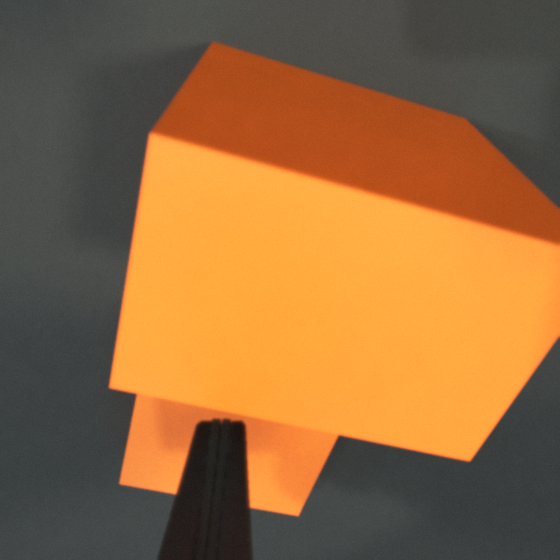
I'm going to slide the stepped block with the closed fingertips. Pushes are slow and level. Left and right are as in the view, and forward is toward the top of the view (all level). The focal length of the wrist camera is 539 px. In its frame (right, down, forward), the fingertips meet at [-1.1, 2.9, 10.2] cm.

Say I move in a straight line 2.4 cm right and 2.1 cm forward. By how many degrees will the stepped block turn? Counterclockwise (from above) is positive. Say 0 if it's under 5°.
0

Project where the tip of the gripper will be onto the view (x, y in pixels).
[356, 347]

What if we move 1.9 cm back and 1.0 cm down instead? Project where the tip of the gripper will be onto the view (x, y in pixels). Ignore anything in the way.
[231, 456]
